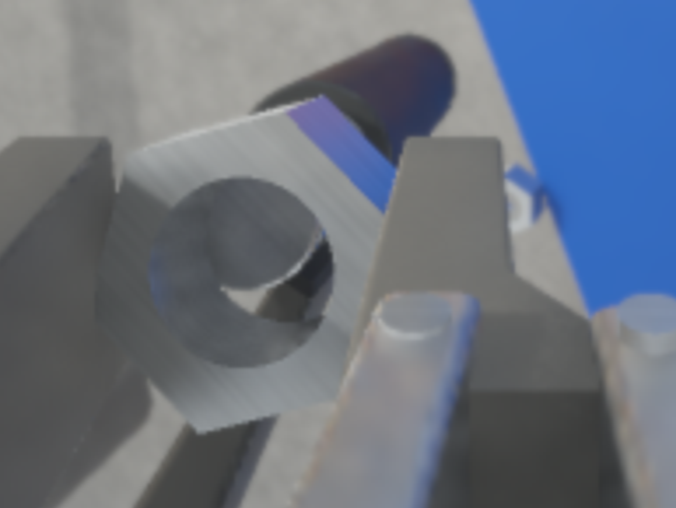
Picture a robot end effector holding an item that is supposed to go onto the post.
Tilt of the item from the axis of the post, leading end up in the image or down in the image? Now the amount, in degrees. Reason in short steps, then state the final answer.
Leading end at (287, 237)
10 mm back along its center line: (254, 262)
If it were straight, that would be at (262, 263)
The difference has a component of 0.7 px up in the image
At about 10.92 px/mm, that's 0.7 / 10.92 = 0.1 mm
Its rear end leans asin(0.1 / 10) = 1° that way, so its leading end points down in the image
Answer: 1 degree down
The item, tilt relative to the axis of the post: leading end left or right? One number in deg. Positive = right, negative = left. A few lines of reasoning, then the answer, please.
Leading end at (287, 237)
10 mm back along its center line: (254, 262)
If it were straight, that would be at (262, 263)
The difference has a component of 7.9 px left
At about 10.83 px/mm, that's 7.9 / 10.83 = 0.7 mm
Its rear end leans asin(0.7 / 10) = 4° that way, so its leading end points right
Answer: 4
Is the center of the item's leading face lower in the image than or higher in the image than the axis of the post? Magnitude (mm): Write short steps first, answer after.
Leading end at (287, 237), post at (244, 216)
Gap along the axis ≈ 1.2 mm
Pushed straight on, it lands at (289, 234)
Its miss has a component of 17.8 px down in the image
Scale that way ≈ 9.87 px/mm
Offset = 17.8 / 9.87 = 1.8 mm
Answer: 1.8 mm lower
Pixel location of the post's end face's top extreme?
(244, 145)
